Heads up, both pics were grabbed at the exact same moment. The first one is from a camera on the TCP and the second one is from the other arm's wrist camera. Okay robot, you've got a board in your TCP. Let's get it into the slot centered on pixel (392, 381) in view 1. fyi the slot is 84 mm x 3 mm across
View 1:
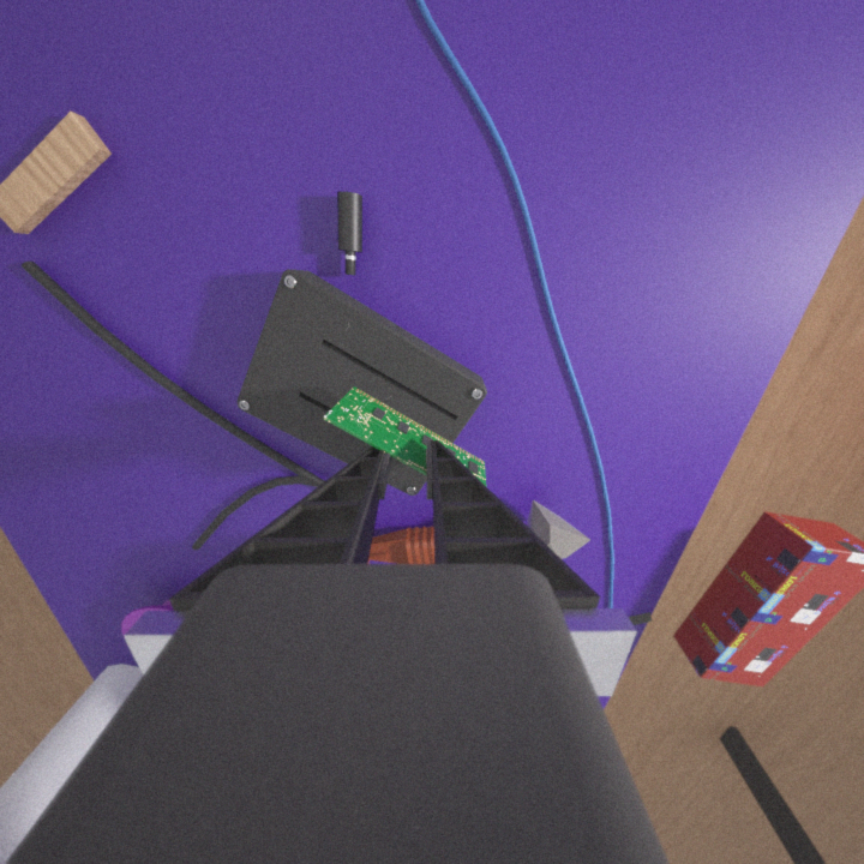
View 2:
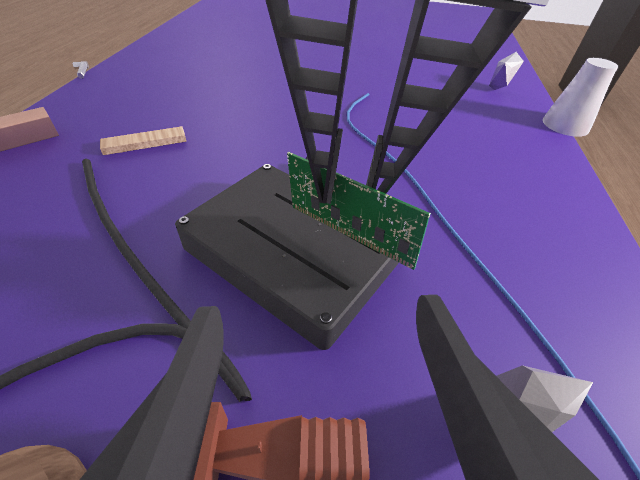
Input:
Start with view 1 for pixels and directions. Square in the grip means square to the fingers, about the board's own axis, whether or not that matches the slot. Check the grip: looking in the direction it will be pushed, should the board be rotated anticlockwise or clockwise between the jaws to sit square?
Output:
It should be rotated anticlockwise between the jaws.
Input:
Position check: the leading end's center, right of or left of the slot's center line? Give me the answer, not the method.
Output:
Right
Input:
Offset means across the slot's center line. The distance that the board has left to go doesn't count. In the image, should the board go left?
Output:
Yes
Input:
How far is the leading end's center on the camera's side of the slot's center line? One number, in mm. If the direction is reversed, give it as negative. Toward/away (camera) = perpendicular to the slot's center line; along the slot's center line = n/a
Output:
-15.6
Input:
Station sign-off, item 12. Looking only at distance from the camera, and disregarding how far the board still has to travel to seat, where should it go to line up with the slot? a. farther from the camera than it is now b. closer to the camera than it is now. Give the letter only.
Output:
b
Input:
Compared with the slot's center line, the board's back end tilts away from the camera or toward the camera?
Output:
Away
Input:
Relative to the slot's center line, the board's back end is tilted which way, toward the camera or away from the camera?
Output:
Away
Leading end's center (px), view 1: x=421, y=426
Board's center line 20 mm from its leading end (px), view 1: x=415, y=443
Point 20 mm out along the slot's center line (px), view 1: x=386, y=392
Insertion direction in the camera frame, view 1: [0.03, -0.42, 0.91]
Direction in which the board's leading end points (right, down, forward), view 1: [0.10, -0.44, 0.89]
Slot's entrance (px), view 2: x=323, y=221
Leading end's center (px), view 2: x=349, y=235
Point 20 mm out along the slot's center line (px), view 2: x=325, y=196
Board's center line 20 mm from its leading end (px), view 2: x=350, y=210
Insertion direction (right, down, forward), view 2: [-0.05, 0.69, 0.73]
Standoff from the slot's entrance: 11.4 mm
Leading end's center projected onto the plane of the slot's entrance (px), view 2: x=347, y=249
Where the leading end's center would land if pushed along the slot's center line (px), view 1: x=422, y=418
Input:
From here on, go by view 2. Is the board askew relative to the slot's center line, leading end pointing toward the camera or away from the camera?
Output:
Away
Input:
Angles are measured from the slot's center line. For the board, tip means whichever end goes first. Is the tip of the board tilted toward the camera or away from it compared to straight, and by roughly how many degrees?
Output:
Away from the camera, 2°
